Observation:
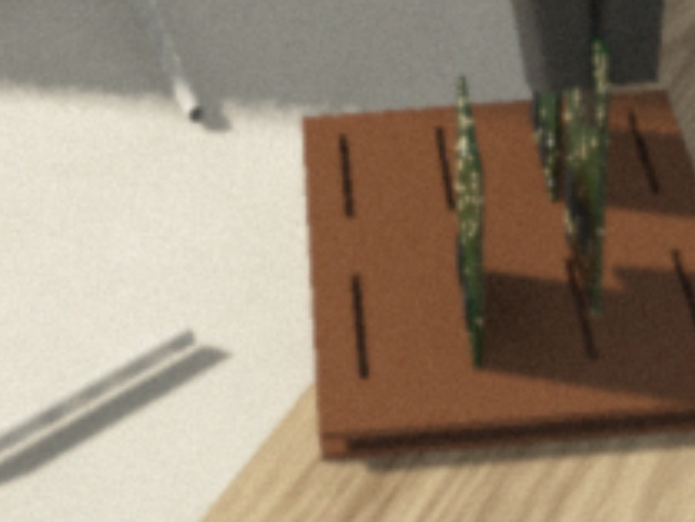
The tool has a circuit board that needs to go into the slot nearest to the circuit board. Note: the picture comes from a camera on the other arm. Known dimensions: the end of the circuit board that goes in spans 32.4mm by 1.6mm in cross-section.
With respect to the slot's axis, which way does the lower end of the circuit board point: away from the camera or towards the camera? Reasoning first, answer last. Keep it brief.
If it were straight, the circuit board would be seen about 50° from end-on
It's seen about 59° from end-on
Its top leans 59 - 50 = 9° away from the camera, so its lower end points towards the camera
So: Towards

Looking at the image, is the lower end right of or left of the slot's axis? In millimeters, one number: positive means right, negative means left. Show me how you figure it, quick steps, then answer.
Lower end at (582, 275), slot at (580, 307)
Gap along the axis ≈ 9.0 mm
Pushed straight in, it lands at (579, 308)
Its miss has a component of 0.7 px left
Scale that way ≈ 4.78 px/mm
Offset = 0.7 / 4.78 = 0.1 mm
So: -0.1
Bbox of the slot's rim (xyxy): [563, 257, 599, 361]
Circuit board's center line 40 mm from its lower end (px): (587, 94)
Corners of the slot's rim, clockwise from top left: (563, 258), (573, 257), (599, 360), (588, 361)
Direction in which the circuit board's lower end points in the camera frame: [0.05, 0.81, 0.59]
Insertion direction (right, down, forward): [0.04, 0.70, 0.72]
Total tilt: 10 degrees
